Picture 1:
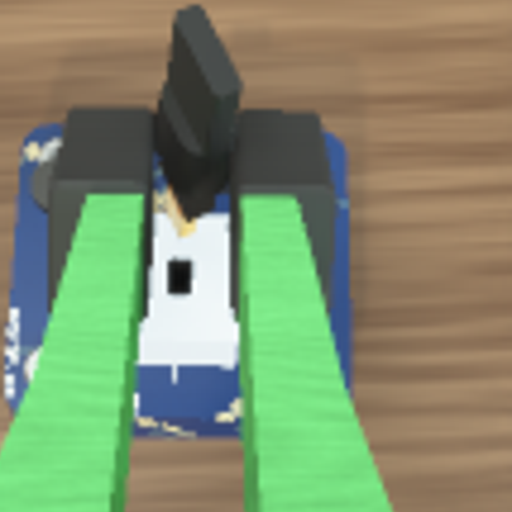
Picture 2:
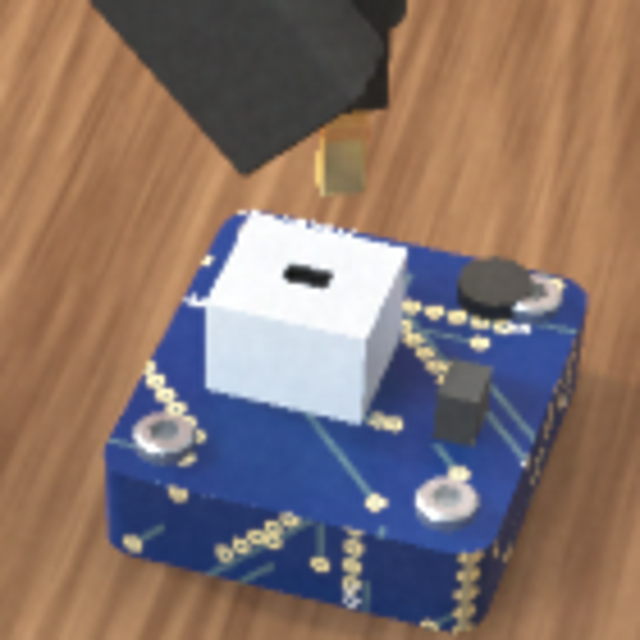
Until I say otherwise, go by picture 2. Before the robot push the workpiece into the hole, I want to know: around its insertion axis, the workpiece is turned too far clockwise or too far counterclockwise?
Too far counterclockwise

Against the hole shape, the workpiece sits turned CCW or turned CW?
CCW

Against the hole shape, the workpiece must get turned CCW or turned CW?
CW

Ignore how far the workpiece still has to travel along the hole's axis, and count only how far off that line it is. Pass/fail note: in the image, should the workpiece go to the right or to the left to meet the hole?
To the left

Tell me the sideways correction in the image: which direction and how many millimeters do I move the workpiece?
Left, 2.8 mm

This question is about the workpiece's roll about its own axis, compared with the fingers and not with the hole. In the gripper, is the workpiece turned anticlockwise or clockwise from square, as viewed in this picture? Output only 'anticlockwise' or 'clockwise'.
anticlockwise
